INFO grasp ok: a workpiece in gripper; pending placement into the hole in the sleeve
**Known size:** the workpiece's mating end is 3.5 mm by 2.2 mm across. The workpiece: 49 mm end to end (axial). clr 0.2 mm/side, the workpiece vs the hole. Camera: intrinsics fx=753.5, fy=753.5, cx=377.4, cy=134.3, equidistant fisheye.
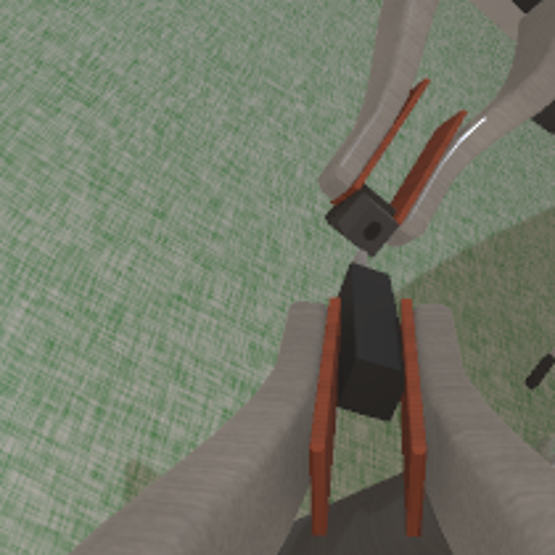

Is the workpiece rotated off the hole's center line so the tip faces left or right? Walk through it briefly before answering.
Tip at [360, 259]
30 mm back along its center line: [366, 326]
If it were straight, that would be at [385, 306]
The difference has a component of 18.2 px left
At about 7.12 px/mm, that's 18.2 / 7.12 = 2.6 mm
Its back end leans asin(2.6 / 30) = 5° that way, so its tip points right
So: right
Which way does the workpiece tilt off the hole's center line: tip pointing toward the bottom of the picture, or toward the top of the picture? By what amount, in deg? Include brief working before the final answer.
Tip at [360, 259]
30 mm back along its center line: [366, 326]
If it were straight, that would be at [385, 306]
The difference has a component of 20.0 px toward the bottom of the picture
At about 6.79 px/mm, that's 20.0 / 6.79 = 2.9 mm
Its back end leans asin(2.9 / 30) = 6° that way, so its tip points toward the top of the picture
So: 6° up
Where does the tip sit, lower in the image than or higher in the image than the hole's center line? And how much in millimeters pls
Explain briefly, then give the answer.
Tip at [360, 259], hole at [372, 231]
Gap along the axis ≈ 7.5 mm
Pushed straight in, it lands at [355, 250]
Its miss has a component of 18.7 px toward the bottom of the picture
Scale that way ≈ 5.22 px/mm
Offset = 18.7 / 5.22 = 3.6 mm
So: 3.6 mm lower
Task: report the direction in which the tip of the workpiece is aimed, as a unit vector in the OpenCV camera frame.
[-0.05, -0.16, 0.99]
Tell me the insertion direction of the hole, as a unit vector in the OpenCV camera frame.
[-0.14, -0.06, 0.99]
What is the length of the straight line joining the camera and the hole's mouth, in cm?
14.1 cm
